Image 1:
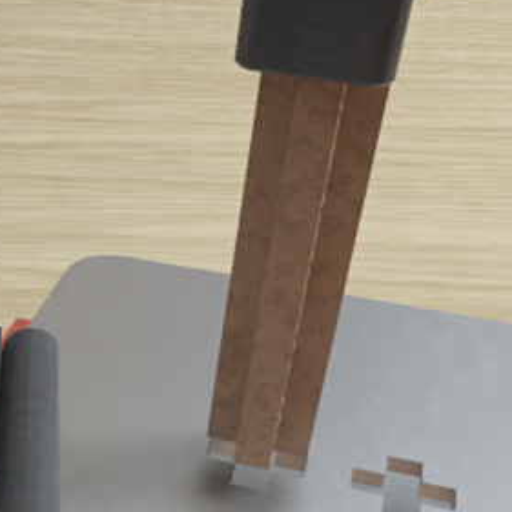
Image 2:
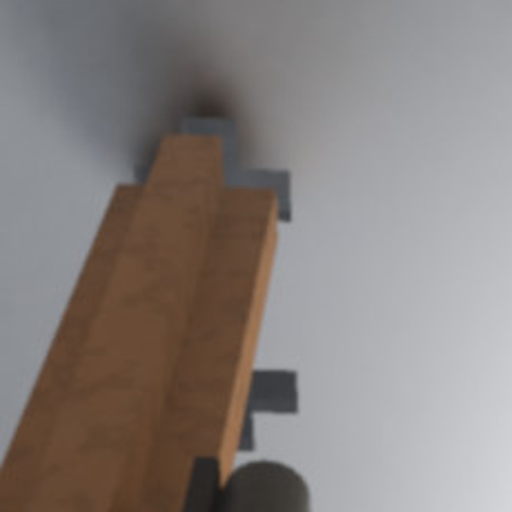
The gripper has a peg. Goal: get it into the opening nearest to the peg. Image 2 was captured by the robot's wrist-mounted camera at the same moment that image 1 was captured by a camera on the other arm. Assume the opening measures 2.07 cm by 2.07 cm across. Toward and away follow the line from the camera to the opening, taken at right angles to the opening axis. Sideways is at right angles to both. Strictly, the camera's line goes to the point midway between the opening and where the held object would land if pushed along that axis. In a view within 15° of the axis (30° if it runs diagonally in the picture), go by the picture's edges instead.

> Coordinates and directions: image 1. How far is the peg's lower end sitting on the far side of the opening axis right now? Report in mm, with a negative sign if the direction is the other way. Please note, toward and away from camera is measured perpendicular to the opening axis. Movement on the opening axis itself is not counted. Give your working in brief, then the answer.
Image 1: tip at (259, 437), opening at (256, 457)
Image 2: tip at (198, 211), opening at (213, 194)
Let g be the gap along the axis, d the offset away from image 1's camera, and s the offset to the right in image 1
s ≈ -0.3 mm
In image 1 it looks 4.2 mm out along the axis: 0.8 g + 0.6 d = 4.2
In image 2 it looks -1.2 mm across the axis (right is positive): 0.93 d + 0.36 s = -1.2
Solving: g = 6.1 mm, d = -1.2 mm
Final answer: -1.2
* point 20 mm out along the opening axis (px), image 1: (271, 377)
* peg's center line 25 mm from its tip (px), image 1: (278, 332)
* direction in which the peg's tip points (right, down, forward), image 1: [-0.03, 0.80, 0.60]
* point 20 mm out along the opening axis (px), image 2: (194, 260)
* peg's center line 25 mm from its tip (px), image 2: (171, 300)
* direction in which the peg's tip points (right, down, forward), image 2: [0.00, -0.62, 0.78]
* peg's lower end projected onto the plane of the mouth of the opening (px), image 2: (204, 192)
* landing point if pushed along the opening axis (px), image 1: (254, 460)
